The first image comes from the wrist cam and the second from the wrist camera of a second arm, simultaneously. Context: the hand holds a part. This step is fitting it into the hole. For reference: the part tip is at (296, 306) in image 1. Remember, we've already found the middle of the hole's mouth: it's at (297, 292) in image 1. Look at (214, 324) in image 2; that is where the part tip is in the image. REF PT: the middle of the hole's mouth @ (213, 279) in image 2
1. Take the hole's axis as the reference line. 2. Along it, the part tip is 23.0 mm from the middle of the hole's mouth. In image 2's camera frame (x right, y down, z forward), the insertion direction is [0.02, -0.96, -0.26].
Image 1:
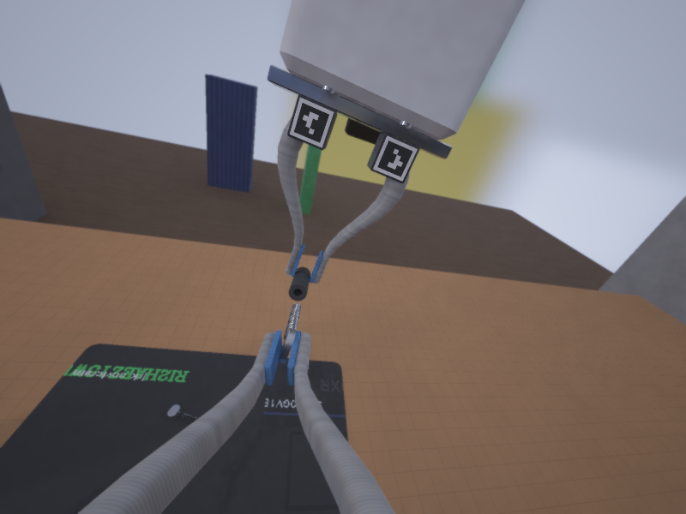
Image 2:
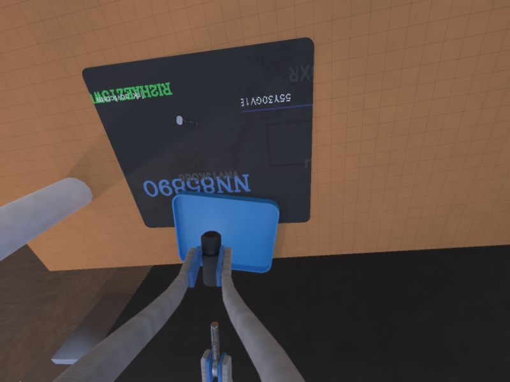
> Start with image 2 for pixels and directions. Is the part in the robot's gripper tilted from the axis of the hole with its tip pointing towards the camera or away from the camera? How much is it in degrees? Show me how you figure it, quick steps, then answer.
Tip at (214, 324)
30 mm back along its center line: (216, 366)
If it were straight, that would be at (216, 366)
The difference has a component of 0.0 px towards the camera
At about 1.92 px/mm, that's 0.0 / 1.92 = 0.0 mm
Its tail end leans asin(0.0 / 30) = 0° that way
Answer: 0°

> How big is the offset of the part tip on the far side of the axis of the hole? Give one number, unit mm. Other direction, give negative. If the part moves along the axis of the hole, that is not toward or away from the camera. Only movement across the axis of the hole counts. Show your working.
Image 2: tip at (214, 324), hole at (213, 279)
Image 1: tip at (296, 306), hole at (297, 292)
Let g be the gap along the axis, d the offset away from image 2's camera, and s the offset to the right in image 2
s ≈ -0.3 mm
In image 2 it looks 21.5 mm out along the axis: 0.78 g - 0.62 d = 21.5
In image 1 it looks 6.0 mm out along the axis: 0.47 g + 0.85 d + 0.22 s = 6.0
Solving: g = 23.1 mm, d = -5.6 mm
Answer: -5.6

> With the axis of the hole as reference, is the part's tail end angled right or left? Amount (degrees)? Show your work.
Tip at (214, 324)
30 mm back along its center line: (216, 366)
If it were straight, that would be at (216, 366)
The difference has a component of 0.0 px right
At about 1.86 px/mm, that's 0.0 / 1.86 = 0.0 mm
Its tail end leans asin(0.0 / 30) = 0° that way
Answer: 0°
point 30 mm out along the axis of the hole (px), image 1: (289, 325)
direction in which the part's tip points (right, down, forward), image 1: [-0.03, -0.34, 0.94]
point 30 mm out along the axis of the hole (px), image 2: (215, 325)
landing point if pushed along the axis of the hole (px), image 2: (212, 287)
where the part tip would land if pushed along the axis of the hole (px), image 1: (302, 284)
